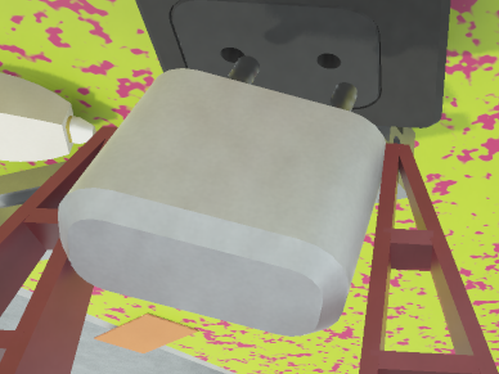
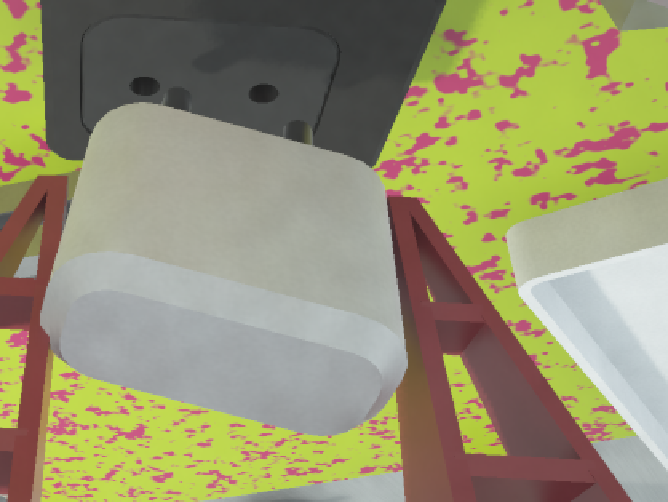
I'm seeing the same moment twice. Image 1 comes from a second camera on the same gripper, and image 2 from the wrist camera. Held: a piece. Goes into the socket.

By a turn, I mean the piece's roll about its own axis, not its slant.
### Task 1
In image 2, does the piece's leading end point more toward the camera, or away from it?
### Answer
Away
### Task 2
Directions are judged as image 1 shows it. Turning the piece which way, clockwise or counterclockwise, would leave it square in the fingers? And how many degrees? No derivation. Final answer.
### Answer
Counterclockwise, 10.1 degrees
